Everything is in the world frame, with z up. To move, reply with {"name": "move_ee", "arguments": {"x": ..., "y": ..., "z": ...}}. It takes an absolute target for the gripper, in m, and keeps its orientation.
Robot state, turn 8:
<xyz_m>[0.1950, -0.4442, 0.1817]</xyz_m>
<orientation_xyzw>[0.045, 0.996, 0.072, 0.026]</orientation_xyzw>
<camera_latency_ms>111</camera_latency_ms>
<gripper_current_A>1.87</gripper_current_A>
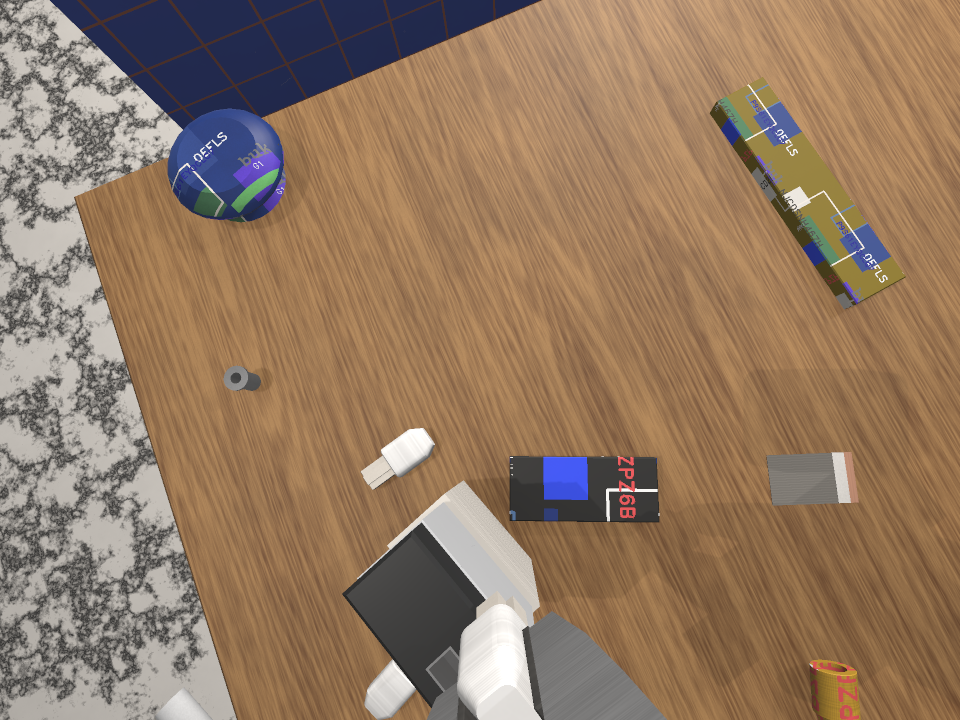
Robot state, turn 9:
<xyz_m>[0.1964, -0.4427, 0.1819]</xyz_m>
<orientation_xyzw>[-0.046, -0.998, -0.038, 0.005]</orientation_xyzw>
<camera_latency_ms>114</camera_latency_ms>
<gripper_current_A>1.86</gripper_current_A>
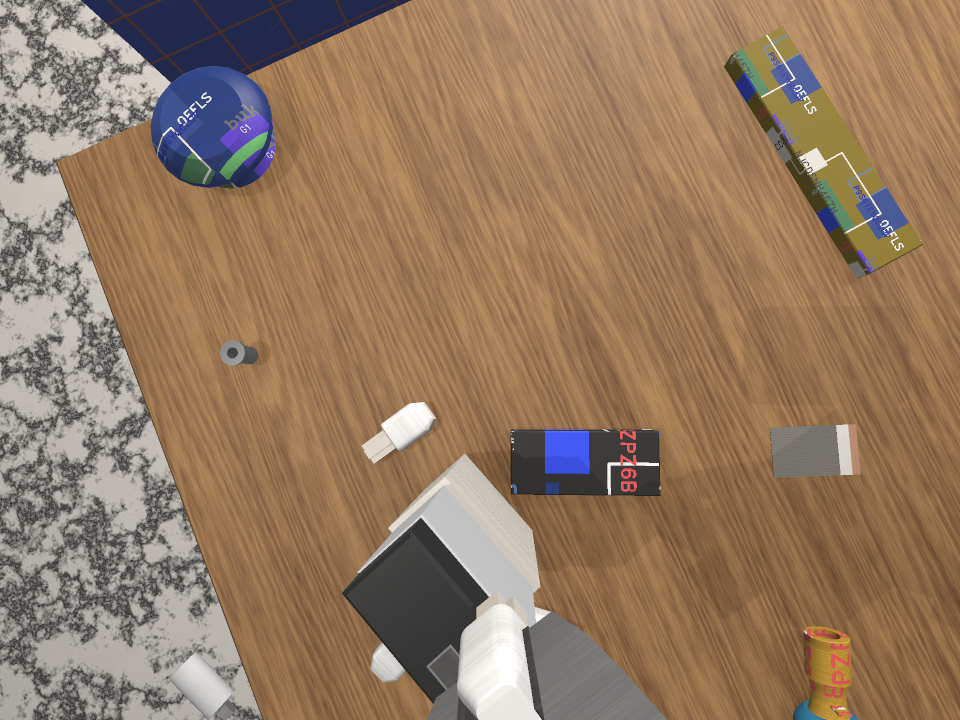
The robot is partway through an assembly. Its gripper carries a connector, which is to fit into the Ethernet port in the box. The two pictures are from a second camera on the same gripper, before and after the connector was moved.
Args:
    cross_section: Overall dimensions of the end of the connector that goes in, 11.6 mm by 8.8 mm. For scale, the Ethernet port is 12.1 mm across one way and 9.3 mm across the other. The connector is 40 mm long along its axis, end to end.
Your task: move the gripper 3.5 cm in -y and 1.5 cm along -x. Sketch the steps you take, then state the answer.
Now at [0.1964, -0.4427, 0.1819]
Move by [-0.0150, -0.0350, 0.0000]
x: 0.1964 - 0.0150 = 0.1814
y: -0.4427 - 0.0350 = -0.4777
z: 0.1819 + 0.0000 = 0.1819
Answer: {"name": "move_ee", "arguments": {"x": 0.1814, "y": -0.4777, "z": 0.1819}}

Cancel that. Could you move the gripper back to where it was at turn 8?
{"name": "move_ee", "arguments": {"x": 0.1950, "y": -0.4442, "z": 0.1817}}
